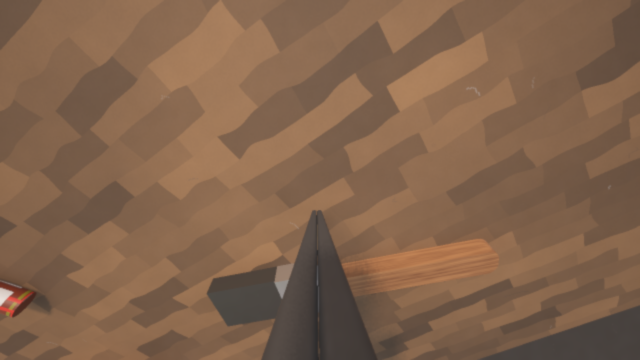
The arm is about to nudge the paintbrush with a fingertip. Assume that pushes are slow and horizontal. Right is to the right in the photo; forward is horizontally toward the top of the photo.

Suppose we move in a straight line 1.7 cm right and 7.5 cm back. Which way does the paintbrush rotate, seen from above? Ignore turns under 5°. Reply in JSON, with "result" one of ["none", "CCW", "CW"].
{"result": "CW"}

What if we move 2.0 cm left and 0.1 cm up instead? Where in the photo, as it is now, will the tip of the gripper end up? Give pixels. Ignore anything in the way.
(280, 219)
